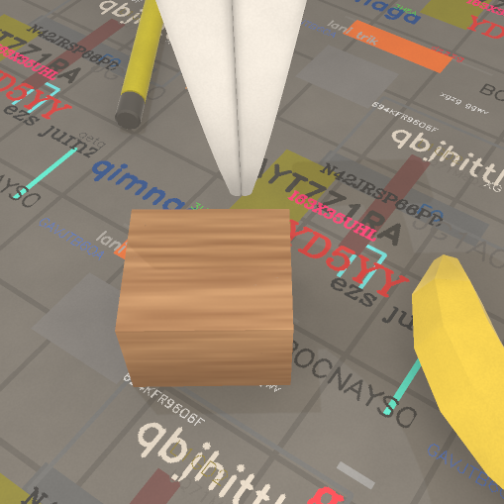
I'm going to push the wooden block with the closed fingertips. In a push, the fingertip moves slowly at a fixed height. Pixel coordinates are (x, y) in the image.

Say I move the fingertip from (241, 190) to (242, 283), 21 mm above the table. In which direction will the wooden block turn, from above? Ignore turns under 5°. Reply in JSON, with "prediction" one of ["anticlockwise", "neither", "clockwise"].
{"prediction": "clockwise"}

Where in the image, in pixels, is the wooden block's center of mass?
(211, 297)

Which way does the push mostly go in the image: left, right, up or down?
down
